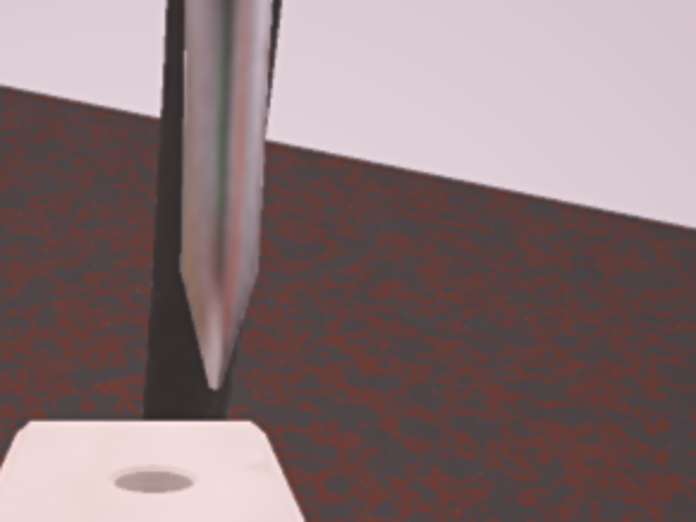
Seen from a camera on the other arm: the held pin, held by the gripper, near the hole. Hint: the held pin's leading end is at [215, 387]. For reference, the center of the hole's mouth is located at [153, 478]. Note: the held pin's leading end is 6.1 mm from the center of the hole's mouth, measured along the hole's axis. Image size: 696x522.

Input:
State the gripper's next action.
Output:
Move the held pin 4.4 mm to the left and 3.0 mm toward the viewer. Then push it straight in.
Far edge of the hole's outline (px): [154, 466]
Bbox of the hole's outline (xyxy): [113, 466, 193, 491]
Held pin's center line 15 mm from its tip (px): [223, 163]
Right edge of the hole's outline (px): [193, 479]
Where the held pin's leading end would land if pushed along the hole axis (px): [212, 467]
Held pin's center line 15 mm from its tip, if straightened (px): [223, 163]
